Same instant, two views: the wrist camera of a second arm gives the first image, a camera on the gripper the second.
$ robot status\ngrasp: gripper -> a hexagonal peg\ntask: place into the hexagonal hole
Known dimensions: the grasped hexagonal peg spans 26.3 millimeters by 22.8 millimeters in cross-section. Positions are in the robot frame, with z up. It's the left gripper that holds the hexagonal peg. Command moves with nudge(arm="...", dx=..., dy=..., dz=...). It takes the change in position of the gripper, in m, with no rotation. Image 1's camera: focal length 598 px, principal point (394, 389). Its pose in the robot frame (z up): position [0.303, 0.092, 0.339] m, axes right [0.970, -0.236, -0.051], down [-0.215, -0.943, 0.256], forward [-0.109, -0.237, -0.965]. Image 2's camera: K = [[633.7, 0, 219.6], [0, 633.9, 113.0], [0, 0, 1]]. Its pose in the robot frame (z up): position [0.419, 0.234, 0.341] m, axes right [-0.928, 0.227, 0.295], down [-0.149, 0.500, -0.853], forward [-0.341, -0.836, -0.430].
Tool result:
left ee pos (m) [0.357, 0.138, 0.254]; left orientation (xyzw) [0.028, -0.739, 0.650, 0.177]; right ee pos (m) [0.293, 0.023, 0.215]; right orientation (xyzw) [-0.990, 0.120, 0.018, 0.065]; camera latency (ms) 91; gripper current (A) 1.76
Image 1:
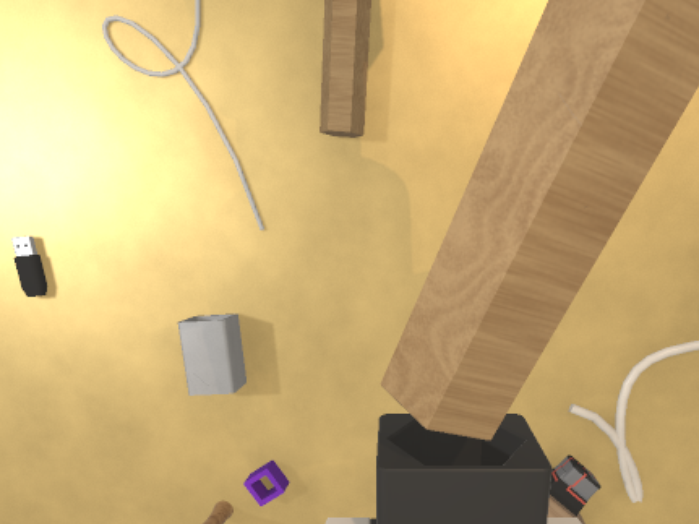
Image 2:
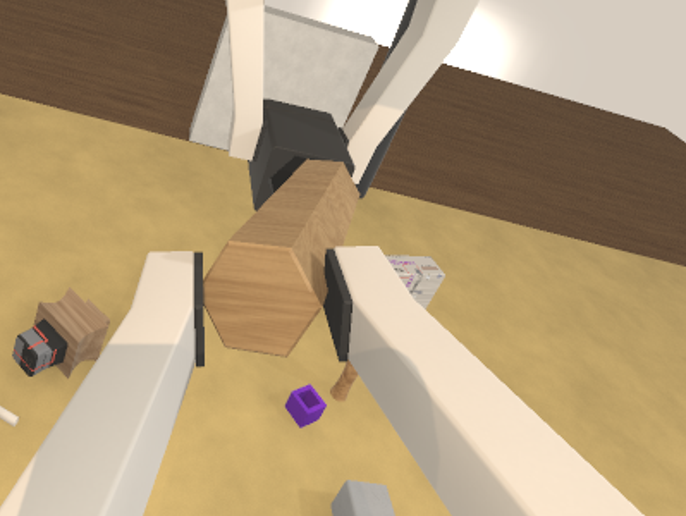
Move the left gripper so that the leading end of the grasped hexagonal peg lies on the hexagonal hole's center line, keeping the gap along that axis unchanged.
nudge(arm="left", dx=0.004, dy=0.000, dz=-0.007)
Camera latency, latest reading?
91 ms
